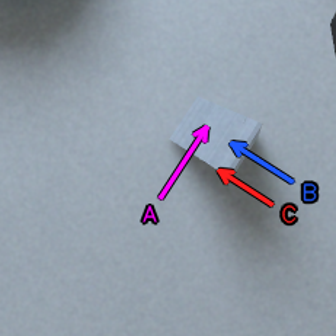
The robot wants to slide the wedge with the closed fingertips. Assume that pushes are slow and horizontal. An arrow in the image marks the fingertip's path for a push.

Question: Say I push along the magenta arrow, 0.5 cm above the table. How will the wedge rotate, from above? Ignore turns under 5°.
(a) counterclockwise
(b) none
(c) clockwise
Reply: c
